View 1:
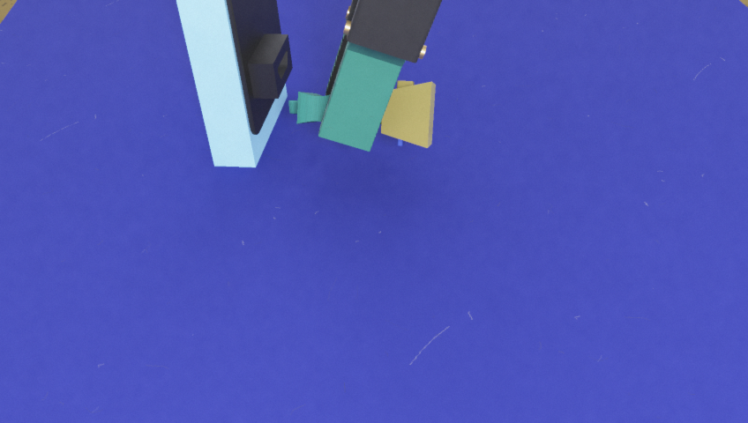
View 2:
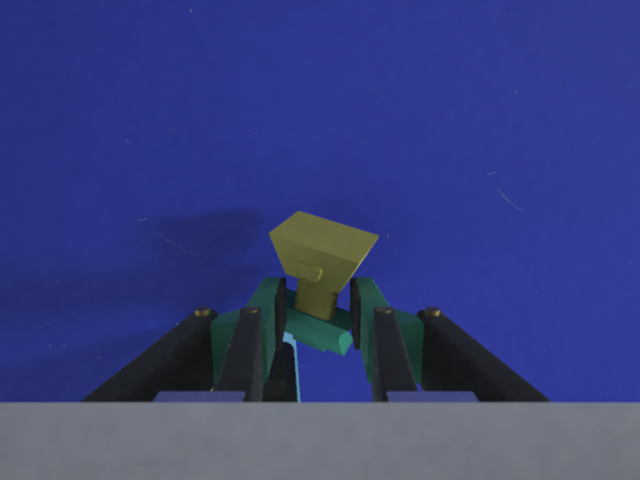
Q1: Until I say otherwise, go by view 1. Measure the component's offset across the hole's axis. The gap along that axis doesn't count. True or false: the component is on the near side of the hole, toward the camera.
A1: True

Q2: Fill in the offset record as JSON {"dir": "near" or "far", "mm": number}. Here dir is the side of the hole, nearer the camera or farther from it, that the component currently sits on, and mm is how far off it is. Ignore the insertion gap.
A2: {"dir": "near", "mm": 18.4}

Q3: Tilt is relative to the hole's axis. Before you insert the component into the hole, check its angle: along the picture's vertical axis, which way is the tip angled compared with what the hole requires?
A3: Up

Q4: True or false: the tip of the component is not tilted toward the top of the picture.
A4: False

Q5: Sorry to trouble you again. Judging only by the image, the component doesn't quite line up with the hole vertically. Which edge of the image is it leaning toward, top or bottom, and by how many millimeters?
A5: Bottom, 16.6 mm
